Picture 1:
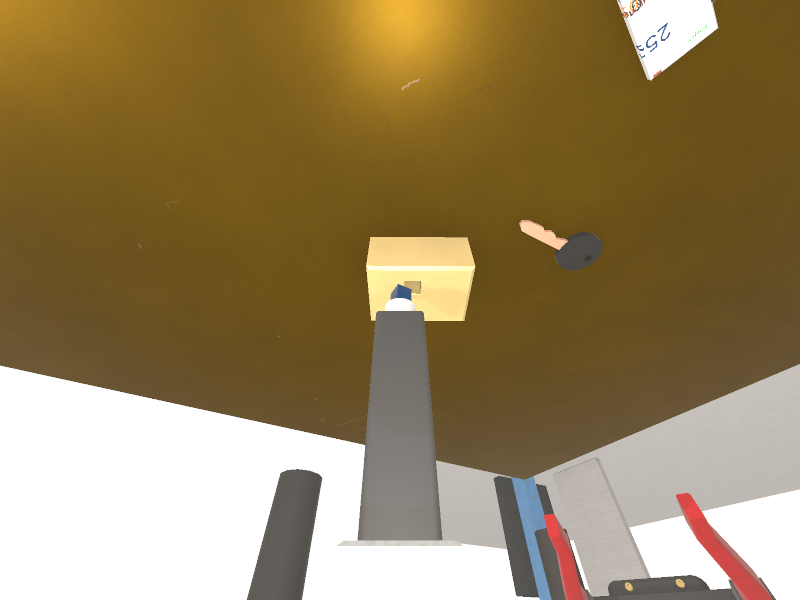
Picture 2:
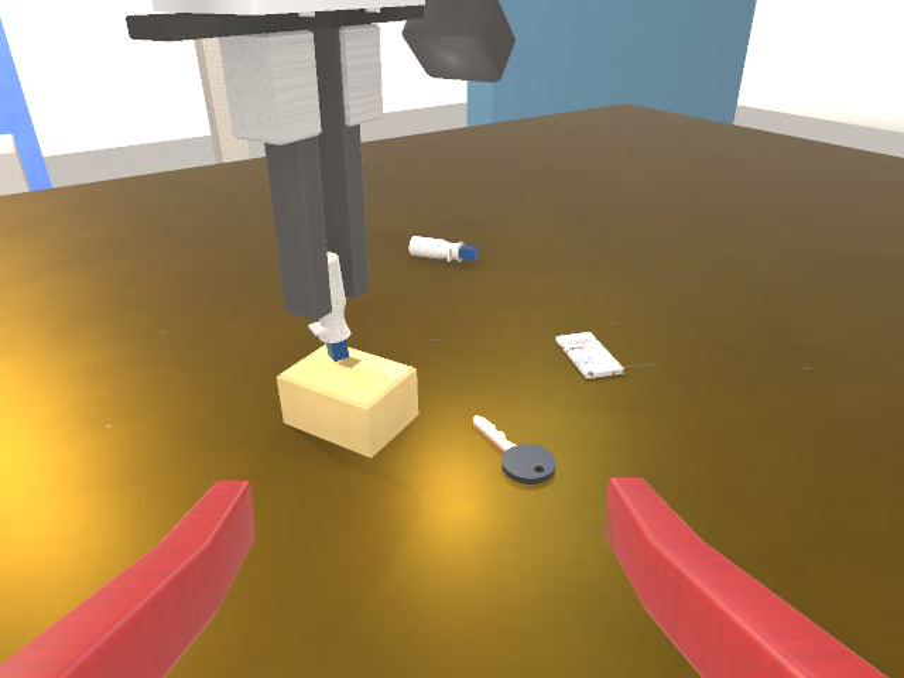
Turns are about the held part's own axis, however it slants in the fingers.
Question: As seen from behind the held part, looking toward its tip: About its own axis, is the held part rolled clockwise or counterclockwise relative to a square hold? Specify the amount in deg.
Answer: Clockwise, 28°

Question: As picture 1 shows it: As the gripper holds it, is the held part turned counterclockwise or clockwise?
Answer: Clockwise

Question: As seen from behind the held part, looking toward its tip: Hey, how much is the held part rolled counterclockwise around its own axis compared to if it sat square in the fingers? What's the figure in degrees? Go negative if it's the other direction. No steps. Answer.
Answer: -28
